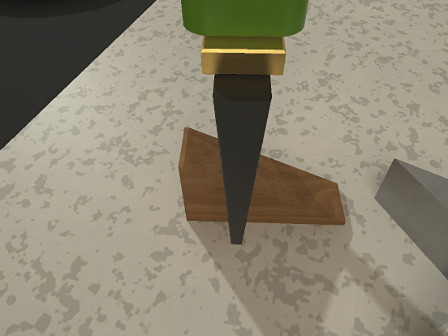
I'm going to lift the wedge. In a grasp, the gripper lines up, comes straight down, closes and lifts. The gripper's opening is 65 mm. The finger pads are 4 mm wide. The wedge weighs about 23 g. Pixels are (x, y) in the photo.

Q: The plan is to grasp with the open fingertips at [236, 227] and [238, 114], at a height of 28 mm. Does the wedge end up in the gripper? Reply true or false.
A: true
